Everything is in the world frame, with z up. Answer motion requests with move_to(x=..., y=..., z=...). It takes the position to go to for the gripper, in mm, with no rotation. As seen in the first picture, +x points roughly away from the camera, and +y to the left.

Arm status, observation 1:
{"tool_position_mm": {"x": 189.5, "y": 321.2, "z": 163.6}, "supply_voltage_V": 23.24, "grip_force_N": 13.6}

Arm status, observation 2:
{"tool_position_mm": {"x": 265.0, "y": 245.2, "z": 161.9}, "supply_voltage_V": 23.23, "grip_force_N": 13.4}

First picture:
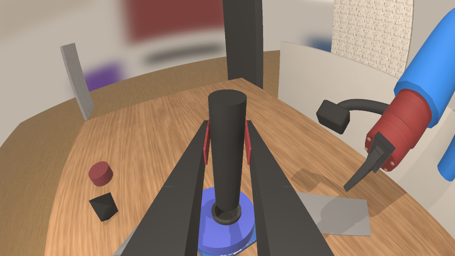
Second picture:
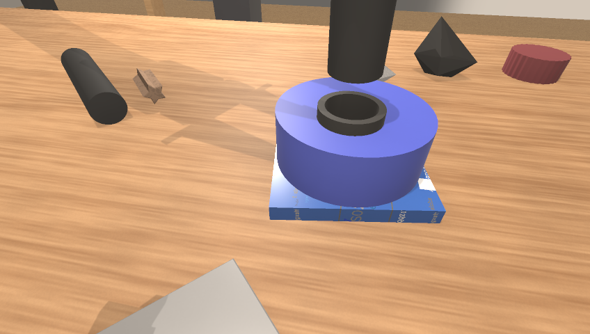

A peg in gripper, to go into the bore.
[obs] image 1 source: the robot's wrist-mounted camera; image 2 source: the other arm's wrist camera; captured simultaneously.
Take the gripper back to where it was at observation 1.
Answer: move_to(x=189.5, y=321.2, z=163.6)

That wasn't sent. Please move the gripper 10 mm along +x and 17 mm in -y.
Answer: move_to(x=275.0, y=228.2, z=161.9)
